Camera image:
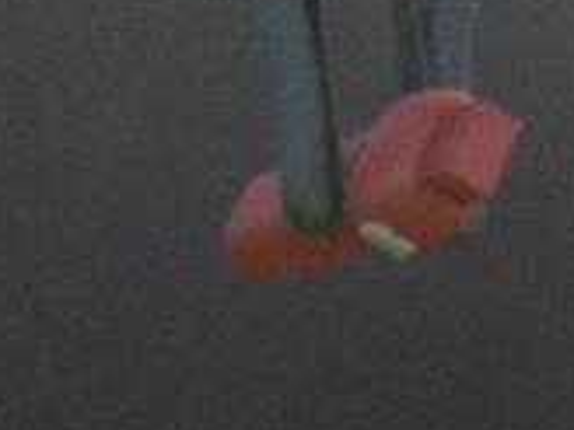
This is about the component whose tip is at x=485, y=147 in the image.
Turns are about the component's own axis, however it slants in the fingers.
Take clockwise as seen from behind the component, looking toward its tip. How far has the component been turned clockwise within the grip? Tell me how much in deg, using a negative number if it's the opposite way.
-23.5

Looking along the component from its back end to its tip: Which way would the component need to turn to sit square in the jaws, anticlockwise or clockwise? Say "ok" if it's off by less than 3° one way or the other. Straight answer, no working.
Clockwise

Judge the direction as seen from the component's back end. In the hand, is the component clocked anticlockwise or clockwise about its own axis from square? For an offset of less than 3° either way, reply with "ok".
Anticlockwise
